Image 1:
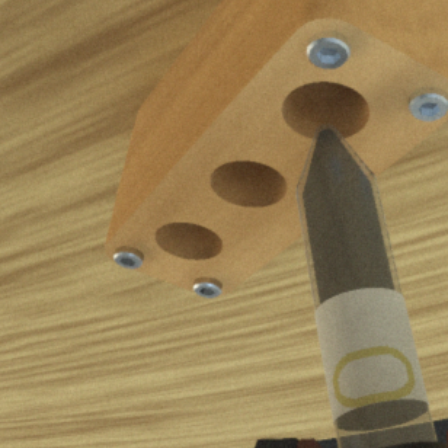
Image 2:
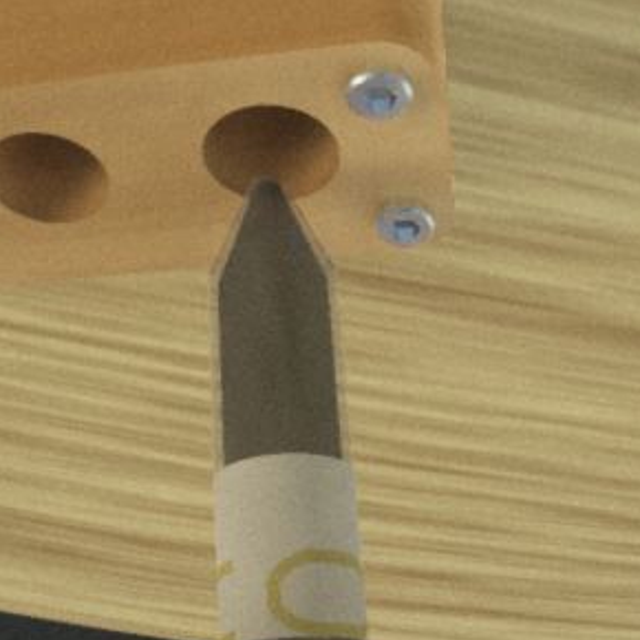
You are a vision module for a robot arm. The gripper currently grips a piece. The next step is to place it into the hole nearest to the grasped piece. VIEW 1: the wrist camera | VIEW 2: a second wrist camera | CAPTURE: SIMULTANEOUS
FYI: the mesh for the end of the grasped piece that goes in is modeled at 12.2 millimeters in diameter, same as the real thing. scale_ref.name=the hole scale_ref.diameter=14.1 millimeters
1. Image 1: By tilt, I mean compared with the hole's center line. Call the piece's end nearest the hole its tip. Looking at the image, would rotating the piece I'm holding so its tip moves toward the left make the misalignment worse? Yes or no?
Yes
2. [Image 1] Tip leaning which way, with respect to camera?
Toward the camera.
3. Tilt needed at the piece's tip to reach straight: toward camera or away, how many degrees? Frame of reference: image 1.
Away, 2.4°
